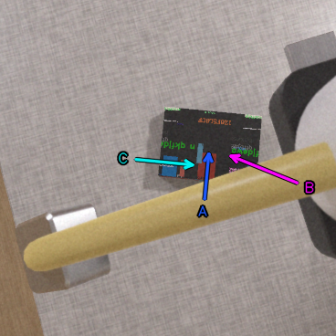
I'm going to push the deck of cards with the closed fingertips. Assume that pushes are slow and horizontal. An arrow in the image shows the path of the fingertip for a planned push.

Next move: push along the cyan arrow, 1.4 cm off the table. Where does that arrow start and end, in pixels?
From (135, 159) to (192, 164)

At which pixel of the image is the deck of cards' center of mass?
(209, 146)

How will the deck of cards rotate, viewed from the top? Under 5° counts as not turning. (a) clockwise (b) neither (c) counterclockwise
c
